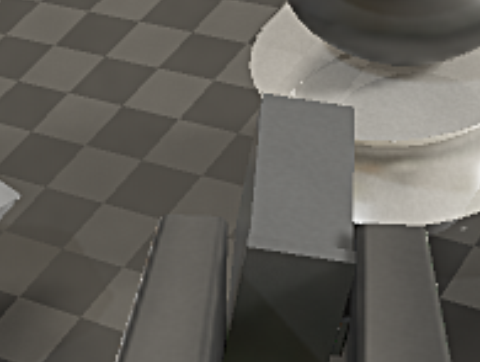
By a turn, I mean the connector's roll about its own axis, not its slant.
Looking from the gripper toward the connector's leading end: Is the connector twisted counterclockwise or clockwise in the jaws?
clockwise
